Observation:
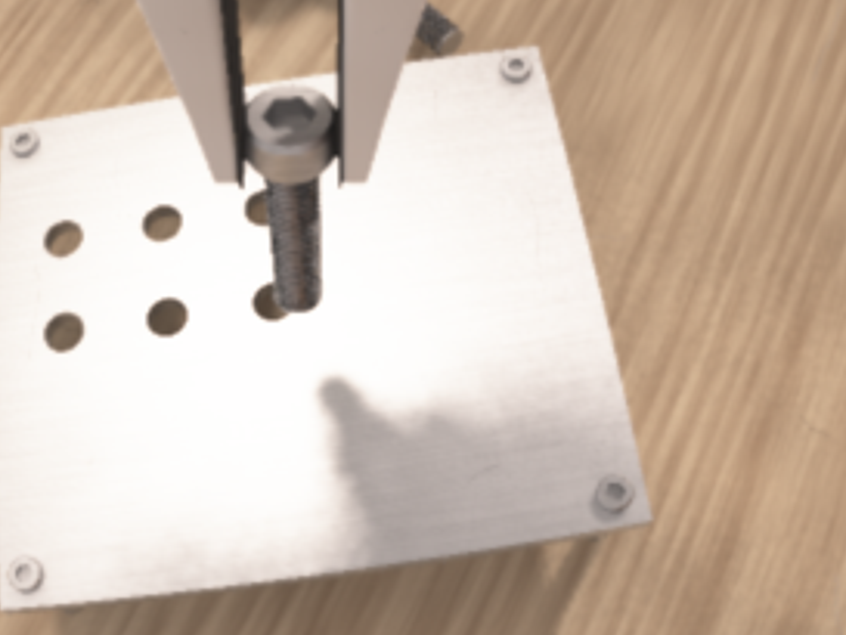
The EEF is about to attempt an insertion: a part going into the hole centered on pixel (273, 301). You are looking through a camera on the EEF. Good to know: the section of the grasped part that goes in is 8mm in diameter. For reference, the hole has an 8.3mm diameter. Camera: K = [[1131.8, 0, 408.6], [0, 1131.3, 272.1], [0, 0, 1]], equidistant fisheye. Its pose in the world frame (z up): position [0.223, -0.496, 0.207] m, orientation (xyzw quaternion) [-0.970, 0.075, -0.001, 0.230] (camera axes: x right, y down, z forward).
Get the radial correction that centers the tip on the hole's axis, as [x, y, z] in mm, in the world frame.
[-6.1, 10.1, 0.0]

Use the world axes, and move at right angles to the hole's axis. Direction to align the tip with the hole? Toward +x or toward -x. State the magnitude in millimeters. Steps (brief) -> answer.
Move to the right ≈ -4.4 mm, along [0.99, 0.17, 0.00]
Move further from the camera ≈ 11.0 mm, along [-0.17, 0.99, 0.00]
x: -4.4 × 0.99 + 11.0 × -0.17 = -6.2 mm
=> 6.2 mm -x

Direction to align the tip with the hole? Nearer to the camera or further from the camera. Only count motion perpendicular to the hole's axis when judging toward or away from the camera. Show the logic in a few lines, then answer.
Tip at [298, 295], hole at [273, 301]
Gap along the axis ≈ 21.6 mm
Pushed straight in, it lands at [313, 348]
Its miss has a component of 56.1 px nearer to the camera
Scale that way ≈ 5.11 px/mm
Offset = 56.1 / 5.11 = 11.0 mm
=> further

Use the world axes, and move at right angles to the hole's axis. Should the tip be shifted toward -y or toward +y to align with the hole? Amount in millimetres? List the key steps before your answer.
Move to the right ≈ -4.4 mm, along [0.99, 0.17, 0.00]
Move further from the camera ≈ 11.0 mm, along [-0.17, 0.99, 0.00]
y: -4.4 × 0.17 + 11.0 × 0.99 = 10.1 mm
=> 10.1 mm +y

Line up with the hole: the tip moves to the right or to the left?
left

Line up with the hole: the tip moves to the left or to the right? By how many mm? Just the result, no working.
4.4 mm left

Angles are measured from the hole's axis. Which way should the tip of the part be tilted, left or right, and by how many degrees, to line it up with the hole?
Right, 7 degrees

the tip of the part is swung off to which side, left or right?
left

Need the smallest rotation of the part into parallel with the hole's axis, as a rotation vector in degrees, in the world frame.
[7, -6, 0]

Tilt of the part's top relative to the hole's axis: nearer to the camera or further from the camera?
further

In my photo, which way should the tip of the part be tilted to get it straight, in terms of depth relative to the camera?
Away from the camera
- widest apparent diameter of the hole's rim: 46 px
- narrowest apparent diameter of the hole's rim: 41 px
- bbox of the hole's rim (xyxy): [251, 280, 296, 322]
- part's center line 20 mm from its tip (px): [294, 218]
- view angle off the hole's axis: 26°
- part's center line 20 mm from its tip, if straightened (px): [282, 235]
